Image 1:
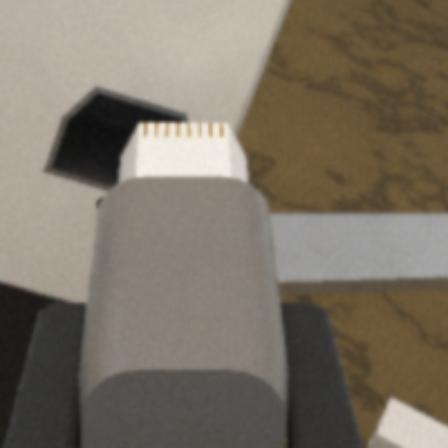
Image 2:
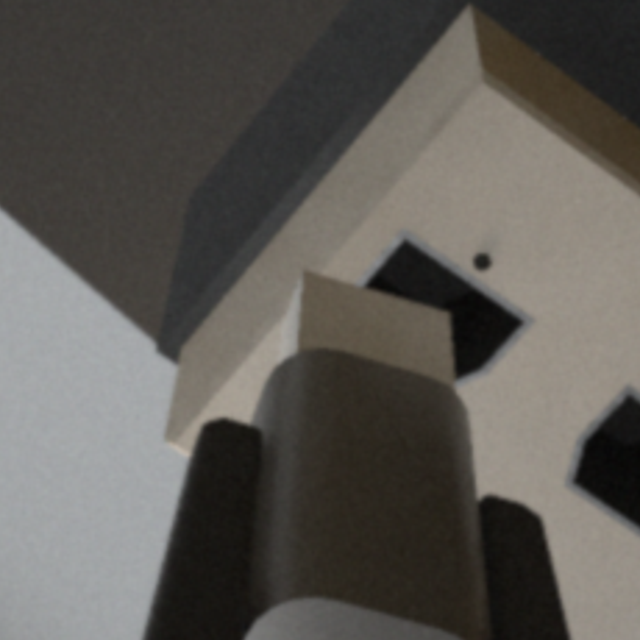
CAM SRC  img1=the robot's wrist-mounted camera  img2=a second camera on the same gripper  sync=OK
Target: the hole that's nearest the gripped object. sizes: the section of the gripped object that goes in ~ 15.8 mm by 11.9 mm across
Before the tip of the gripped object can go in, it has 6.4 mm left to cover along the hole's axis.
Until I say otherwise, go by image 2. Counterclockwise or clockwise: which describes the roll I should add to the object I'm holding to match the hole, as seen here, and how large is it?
Clockwise, 19°.
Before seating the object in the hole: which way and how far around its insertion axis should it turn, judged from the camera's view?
clockwise 19°
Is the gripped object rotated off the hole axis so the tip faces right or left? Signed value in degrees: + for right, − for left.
0
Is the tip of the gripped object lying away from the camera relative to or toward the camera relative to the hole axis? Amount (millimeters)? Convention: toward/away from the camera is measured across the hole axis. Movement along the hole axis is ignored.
Toward, 1.9 mm
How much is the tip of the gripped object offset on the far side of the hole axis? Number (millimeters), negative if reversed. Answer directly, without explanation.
-1.9
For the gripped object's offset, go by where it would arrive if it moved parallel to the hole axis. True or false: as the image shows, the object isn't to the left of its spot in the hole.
False
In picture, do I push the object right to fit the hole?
Yes
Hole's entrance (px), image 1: [124, 146]
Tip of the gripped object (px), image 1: [183, 164]
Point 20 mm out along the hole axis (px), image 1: [117, 226]
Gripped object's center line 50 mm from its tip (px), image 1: [183, 428]
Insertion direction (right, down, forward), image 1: [0.00, -0.33, 0.94]
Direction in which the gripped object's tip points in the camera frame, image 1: [0.00, -0.33, 0.94]
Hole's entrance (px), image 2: [429, 321]
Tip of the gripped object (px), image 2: [357, 338]
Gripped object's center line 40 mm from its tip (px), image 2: [355, 592]
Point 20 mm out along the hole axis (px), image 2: [436, 426]
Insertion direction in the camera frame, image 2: [0.00, -0.33, 0.94]
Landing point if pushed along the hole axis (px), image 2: [358, 307]
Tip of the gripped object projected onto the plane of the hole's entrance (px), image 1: [183, 140]
